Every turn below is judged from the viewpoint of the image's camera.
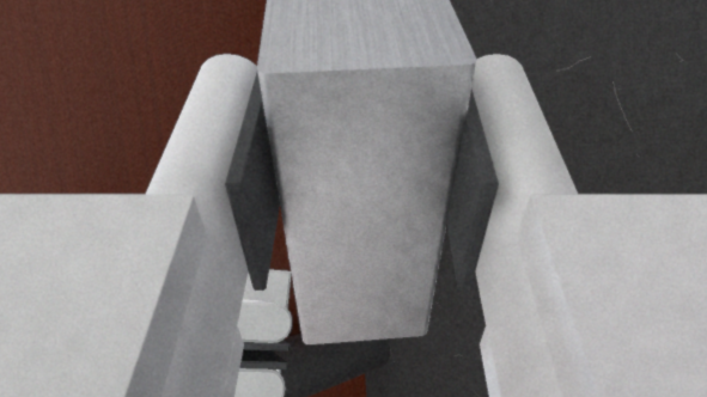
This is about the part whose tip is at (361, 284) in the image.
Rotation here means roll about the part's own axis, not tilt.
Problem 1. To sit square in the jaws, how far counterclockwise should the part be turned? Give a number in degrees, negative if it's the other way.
-4
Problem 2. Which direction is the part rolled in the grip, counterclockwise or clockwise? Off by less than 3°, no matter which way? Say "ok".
counterclockwise
